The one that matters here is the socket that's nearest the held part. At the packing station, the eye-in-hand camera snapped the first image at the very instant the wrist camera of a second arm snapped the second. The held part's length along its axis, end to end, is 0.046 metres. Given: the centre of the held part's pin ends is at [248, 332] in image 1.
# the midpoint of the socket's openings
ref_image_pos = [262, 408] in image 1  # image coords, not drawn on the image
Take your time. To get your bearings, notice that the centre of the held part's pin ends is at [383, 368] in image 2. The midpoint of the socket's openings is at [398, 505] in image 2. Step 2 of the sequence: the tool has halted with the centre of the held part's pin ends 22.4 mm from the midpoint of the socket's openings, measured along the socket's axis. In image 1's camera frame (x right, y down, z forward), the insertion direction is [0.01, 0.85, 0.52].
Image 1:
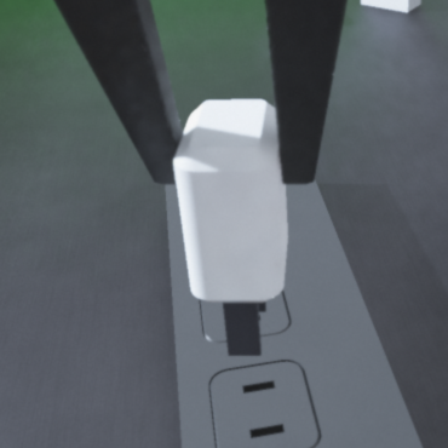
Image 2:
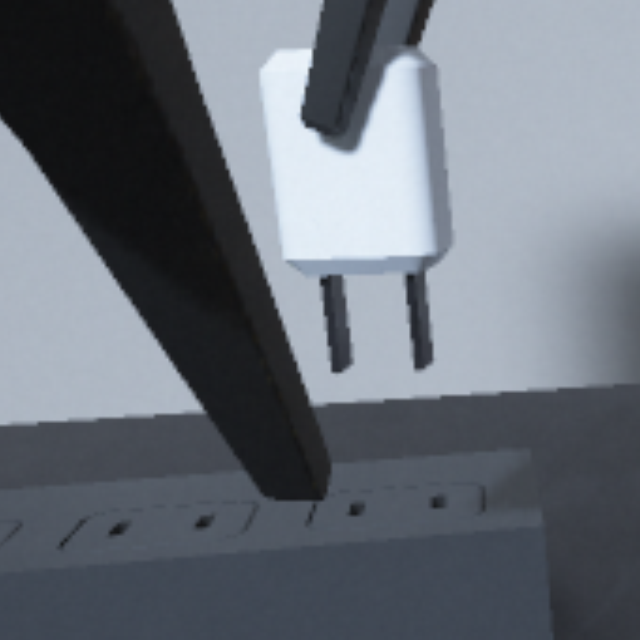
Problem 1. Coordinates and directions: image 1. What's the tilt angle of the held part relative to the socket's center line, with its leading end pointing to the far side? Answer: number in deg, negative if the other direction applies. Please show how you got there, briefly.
If it were straight, the held part would be seen about 48° from end-on
It's seen about 48° from end-on
Its rear end leans 48 - 48 = 0°
=> 0

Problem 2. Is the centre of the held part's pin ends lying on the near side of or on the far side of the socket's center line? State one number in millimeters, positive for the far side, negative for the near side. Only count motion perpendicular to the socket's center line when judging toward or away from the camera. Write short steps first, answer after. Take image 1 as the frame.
Image 1: leading end at [248, 332], socket at [262, 408]
Image 2: leading end at [383, 368], socket at [398, 505]
Let g be the gap along the axis, d the offset away from image 1's camera, and s the offset to the right in image 1
s ≈ -1.7 mm
In image 1 it looks 14.9 mm out along the axis: 0.68 g + 0.74 d + 0.01 s = 14.9
In image 2 it looks 21.0 mm out along the axis: 0.96 g + 0.04 d + 0.27 s = 21.0
Solving: g = 22.4 mm, d = -0.4 mm
=> -0.4

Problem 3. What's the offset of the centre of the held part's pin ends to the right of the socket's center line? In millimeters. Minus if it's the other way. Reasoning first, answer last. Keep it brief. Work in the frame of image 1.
Leading end at [248, 332], socket at [262, 408]
Gap along the axis ≈ 22.4 mm
Pushed straight in, it lands at [255, 410]
Its miss has a component of 7.9 px left
Scale that way ≈ 4.67 px/mm
Offset = 7.9 / 4.67 = 1.7 mm
=> -1.7

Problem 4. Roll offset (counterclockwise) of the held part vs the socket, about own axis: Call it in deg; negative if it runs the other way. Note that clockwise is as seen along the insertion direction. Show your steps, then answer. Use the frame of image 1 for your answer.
Across its leading end, its midline runs from [232, 332] to [264, 331]
Matched to the socket, that would run from [232, 334] to [263, 329]
So it's rolled about 12° clockwise
=> -12
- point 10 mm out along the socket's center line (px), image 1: [260, 374]
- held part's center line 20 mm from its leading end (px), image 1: [241, 250]
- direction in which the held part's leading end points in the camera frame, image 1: [0.01, 0.85, 0.52]
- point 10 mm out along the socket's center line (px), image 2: [391, 444]
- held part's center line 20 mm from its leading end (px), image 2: [368, 236]
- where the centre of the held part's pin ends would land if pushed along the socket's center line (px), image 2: [399, 508]

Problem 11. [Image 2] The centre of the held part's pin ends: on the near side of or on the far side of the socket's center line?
near side

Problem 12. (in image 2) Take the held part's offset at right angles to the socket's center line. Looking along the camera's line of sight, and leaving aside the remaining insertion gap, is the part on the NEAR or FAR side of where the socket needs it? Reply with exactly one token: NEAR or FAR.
NEAR
